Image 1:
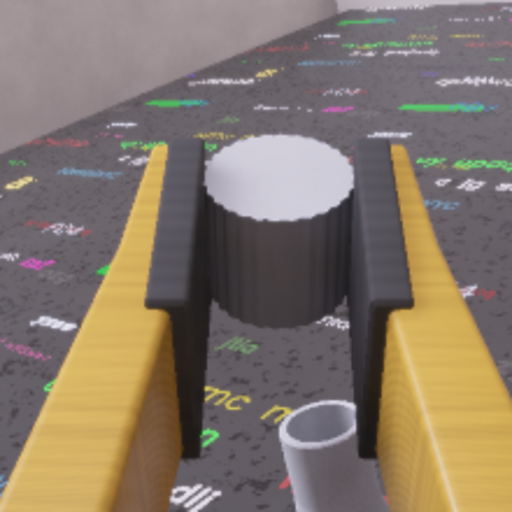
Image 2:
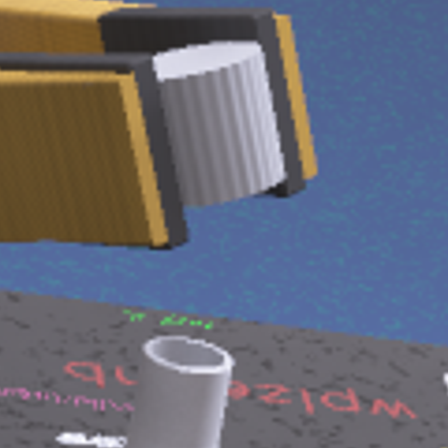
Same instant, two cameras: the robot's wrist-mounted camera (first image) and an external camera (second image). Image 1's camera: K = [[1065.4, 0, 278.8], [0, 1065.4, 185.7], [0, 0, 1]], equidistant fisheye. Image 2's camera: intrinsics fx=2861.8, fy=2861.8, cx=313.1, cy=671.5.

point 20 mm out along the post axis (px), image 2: (210, 222)
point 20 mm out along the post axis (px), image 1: (295, 305)
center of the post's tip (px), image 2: (187, 353)
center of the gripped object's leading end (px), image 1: (278, 281)
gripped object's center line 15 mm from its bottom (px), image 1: (278, 194)
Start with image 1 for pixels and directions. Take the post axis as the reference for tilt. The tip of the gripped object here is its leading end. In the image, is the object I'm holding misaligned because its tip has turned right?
No
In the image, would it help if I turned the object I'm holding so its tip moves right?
Yes
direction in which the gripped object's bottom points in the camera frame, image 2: [0.18, 0.90, 0.40]
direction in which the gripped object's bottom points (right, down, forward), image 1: [0.00, 0.82, 0.58]
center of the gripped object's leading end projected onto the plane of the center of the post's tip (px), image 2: (188, 349)
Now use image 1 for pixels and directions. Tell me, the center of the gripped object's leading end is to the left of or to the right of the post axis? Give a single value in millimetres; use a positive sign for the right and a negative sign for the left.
-2
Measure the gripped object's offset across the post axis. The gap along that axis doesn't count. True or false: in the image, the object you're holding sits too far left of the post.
True
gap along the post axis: 25 mm
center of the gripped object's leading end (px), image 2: (216, 187)
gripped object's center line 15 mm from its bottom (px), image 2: (195, 83)
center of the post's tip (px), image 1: (321, 422)
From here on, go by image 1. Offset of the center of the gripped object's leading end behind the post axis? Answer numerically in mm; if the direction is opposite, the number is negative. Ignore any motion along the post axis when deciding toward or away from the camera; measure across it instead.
-1
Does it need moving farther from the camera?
Yes.
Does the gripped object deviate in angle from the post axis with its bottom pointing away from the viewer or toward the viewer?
away
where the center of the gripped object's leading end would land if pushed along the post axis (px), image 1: (312, 428)
